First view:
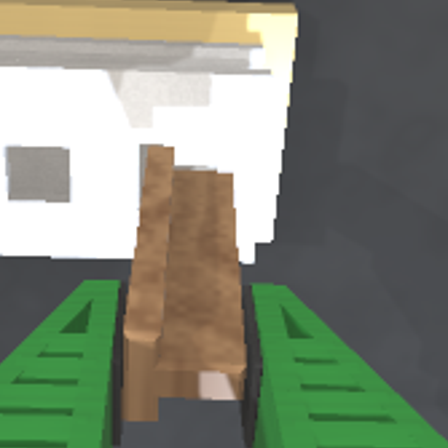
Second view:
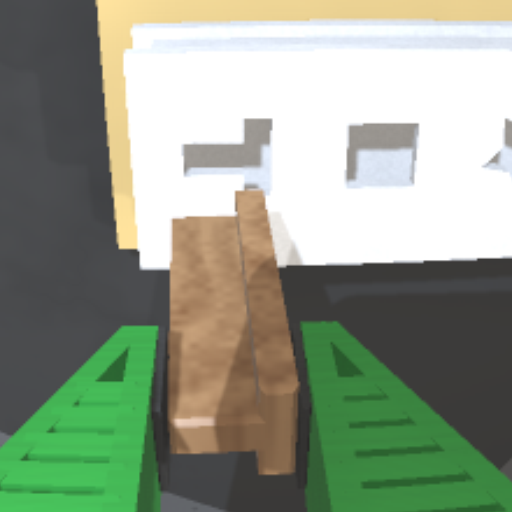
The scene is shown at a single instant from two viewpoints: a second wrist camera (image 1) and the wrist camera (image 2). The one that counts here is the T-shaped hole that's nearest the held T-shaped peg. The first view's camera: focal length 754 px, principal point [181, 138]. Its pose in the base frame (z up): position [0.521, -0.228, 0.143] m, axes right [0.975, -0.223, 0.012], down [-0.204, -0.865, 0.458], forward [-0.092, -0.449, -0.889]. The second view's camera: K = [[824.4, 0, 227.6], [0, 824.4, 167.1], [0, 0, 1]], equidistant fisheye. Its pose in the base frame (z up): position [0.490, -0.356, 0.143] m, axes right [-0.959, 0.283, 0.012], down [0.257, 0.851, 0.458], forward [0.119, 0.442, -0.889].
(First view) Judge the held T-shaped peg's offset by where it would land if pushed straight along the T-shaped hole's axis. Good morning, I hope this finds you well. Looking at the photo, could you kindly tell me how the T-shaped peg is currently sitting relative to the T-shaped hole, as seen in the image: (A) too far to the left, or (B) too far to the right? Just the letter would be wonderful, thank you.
B

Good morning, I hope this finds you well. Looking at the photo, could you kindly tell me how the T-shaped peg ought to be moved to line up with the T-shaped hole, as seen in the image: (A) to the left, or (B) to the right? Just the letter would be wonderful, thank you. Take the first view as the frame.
A

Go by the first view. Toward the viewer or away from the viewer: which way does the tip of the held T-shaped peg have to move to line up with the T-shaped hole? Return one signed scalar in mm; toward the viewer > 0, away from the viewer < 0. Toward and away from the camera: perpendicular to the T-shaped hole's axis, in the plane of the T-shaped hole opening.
-6.1

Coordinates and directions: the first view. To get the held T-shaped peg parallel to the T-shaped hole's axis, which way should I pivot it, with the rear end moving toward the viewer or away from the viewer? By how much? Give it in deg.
Toward, 0.4°

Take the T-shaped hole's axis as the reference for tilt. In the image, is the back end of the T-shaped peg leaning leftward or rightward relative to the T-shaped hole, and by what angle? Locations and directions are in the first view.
Leftward, 2.2°

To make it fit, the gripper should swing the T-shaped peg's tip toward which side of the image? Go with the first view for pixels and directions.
Left
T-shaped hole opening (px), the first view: [177, 178]
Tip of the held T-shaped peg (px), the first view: [189, 182]
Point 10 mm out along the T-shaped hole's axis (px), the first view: [177, 208]
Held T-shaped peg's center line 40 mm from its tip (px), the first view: [184, 352]
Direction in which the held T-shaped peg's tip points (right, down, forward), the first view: [0.03, -0.47, 0.88]
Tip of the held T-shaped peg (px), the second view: [217, 229]
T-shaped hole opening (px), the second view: [227, 159]
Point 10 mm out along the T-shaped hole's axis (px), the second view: [228, 188]
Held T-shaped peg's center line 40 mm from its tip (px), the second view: [231, 407]
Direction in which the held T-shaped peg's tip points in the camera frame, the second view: [-0.05, -0.45, 0.89]
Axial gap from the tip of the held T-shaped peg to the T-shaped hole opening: 11.6 mm
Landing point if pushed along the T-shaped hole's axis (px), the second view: [217, 192]
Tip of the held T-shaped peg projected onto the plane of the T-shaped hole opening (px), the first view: [188, 149]

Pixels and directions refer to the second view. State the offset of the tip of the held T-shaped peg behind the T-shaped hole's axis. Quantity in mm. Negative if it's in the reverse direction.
6.2

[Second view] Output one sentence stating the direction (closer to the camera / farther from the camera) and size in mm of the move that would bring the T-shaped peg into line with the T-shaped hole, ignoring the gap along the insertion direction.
Move it 6.2 mm closer to the camera.
